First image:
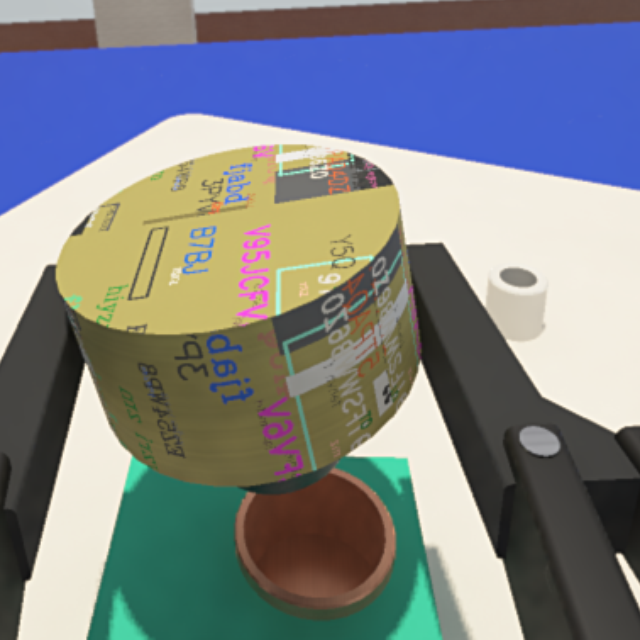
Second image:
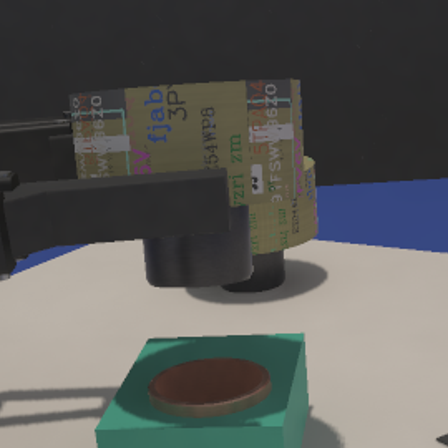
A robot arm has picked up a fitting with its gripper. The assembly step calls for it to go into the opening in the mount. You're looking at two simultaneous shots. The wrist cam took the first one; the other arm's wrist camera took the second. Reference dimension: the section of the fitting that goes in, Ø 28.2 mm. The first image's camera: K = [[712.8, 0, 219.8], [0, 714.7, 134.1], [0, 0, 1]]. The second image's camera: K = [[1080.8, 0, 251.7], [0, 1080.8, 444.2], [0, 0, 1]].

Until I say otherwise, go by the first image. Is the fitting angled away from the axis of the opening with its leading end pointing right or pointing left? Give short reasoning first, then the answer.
Leading end at x=279, y=435
30 mm back along its center line: x=246, y=308
If it were straight, that would be at x=273, y=306
The difference has a component of 27.1 px left
At about 5.64 px/mm, that's 27.1 / 5.64 = 4.8 mm
Its back end leans asin(4.8 / 30) = 9° that way, so its leading end points right
Final answer: Right
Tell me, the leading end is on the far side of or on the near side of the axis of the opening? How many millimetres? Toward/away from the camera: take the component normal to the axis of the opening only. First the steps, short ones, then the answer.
The first image: leading end at x=279, y=435, opening at x=313, y=528
The second image: leading end at x=200, y=279, opening at x=209, y=380
Let g be the gap along the axis, d the offset away from the first image's camera, and s the offset to the right in the first image
s ≈ -6.3 mm
In the first image it looks 15.4 mm out along the axis: 0.62 g + 0.78 d + 0.02 s = 15.4
In the second image it looks 26.5 mm out along the axis: 0.93 g - 0.07 d - 0.37 s = 26.5
Solving: g = 25.9 mm, d = -0.7 mm
Final answer: Near side, 0.7 mm
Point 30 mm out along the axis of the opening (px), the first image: x=311, y=417
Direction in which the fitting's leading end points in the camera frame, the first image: [0.22, 0.90, 0.37]
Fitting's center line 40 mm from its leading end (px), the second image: x=187, y=122
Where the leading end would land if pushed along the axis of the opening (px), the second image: x=209, y=371
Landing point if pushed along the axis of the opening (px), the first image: x=283, y=530
